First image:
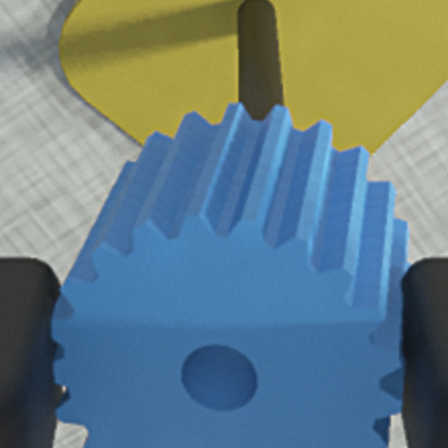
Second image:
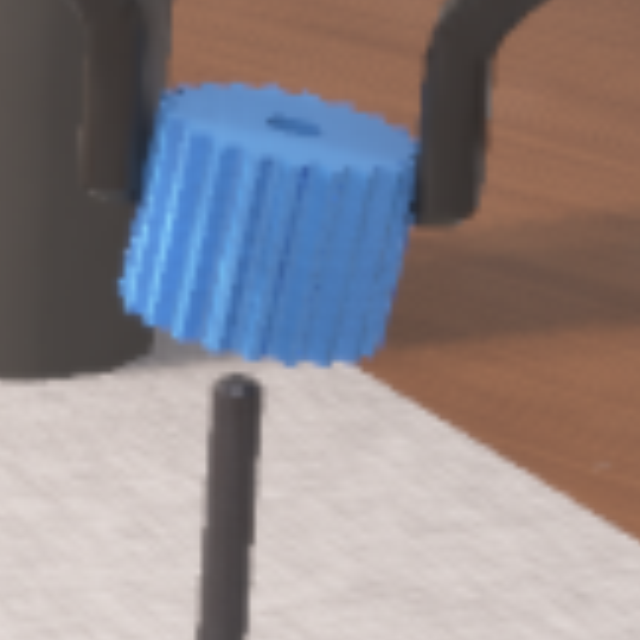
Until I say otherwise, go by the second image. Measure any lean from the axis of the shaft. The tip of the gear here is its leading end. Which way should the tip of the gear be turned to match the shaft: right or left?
Right
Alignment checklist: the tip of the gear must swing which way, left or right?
right
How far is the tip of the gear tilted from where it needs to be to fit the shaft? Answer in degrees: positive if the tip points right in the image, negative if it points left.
-9°
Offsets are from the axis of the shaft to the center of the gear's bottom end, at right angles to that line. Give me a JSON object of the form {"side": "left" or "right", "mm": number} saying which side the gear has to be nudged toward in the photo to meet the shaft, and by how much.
{"side": "left", "mm": 1}
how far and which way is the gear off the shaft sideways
1 mm right
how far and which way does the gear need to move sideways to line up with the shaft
1 mm left
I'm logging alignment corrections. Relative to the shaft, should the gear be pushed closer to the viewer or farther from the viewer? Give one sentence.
It should be pushed farther from the viewer.
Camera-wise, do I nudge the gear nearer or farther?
farther
